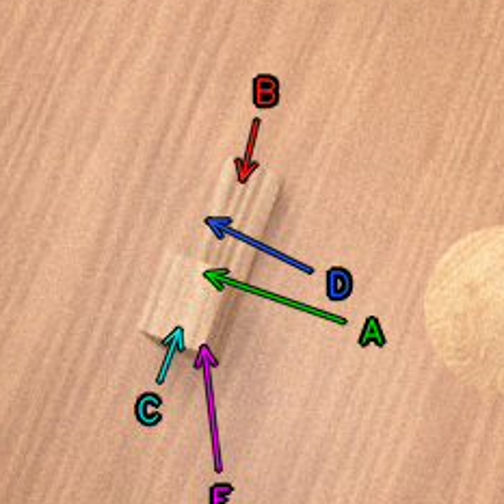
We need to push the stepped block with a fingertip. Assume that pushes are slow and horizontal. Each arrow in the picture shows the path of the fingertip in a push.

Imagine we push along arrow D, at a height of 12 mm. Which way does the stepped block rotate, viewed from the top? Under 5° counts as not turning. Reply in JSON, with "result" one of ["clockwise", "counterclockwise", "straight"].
{"result": "counterclockwise"}
